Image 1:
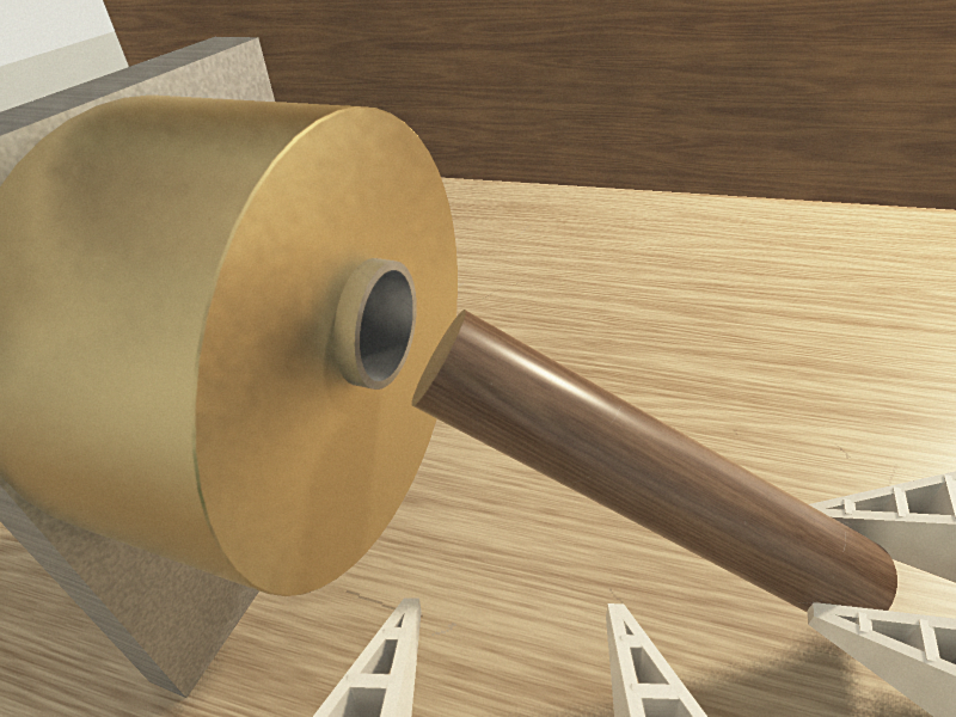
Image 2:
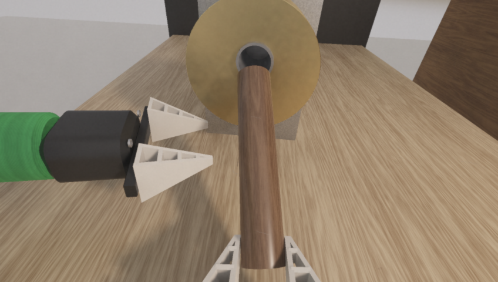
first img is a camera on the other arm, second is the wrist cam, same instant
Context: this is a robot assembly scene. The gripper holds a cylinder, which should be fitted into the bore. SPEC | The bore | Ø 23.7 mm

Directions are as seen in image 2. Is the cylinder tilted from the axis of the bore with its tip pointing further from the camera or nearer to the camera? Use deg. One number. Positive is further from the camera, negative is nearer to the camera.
-31
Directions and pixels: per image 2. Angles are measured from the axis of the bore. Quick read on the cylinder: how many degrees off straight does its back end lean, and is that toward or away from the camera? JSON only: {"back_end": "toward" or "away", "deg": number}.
{"back_end": "away", "deg": 31}
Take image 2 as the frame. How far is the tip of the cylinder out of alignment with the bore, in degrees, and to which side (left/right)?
12 degrees, left
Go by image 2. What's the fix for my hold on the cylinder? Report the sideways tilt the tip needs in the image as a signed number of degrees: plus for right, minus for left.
12°
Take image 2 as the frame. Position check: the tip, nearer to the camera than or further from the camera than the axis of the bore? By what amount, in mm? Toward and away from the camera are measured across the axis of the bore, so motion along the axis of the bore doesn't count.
6.3 mm further
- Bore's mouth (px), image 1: (388, 326)
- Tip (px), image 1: (438, 357)
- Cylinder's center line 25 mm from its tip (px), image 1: (537, 411)
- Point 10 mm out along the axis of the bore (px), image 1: (431, 333)
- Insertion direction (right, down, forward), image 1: [-0.94, -0.18, 0.30]
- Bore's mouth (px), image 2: (254, 62)
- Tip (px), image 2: (253, 76)
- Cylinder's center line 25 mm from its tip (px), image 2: (255, 107)
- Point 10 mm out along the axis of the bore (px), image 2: (253, 67)
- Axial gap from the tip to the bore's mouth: 10.5 mm
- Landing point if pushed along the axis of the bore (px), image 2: (254, 71)
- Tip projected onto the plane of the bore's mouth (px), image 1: (393, 348)
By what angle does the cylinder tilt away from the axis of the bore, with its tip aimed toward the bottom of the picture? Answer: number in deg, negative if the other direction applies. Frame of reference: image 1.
-18
